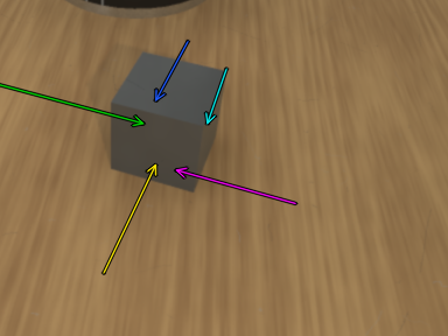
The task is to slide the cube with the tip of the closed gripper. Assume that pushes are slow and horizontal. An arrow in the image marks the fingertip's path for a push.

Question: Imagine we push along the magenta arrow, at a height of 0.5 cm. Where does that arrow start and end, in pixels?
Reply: From (295, 203) to (176, 170)

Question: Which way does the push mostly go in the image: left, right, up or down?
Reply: left

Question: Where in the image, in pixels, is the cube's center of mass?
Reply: (167, 120)

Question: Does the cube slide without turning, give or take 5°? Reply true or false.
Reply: false
